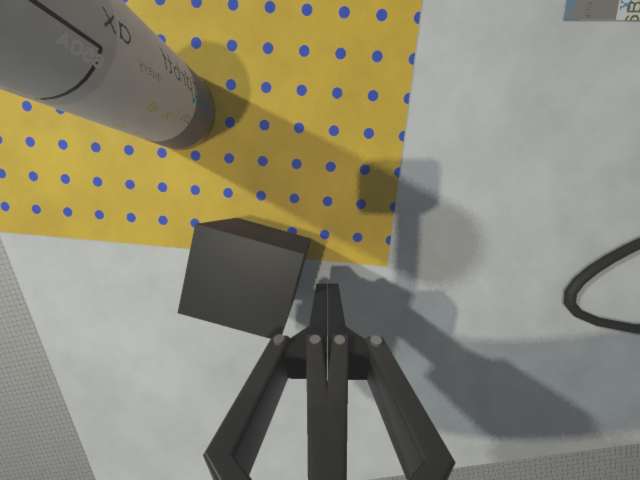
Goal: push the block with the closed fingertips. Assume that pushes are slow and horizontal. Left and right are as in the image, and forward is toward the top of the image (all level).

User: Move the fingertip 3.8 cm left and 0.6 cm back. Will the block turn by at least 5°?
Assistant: Yes.
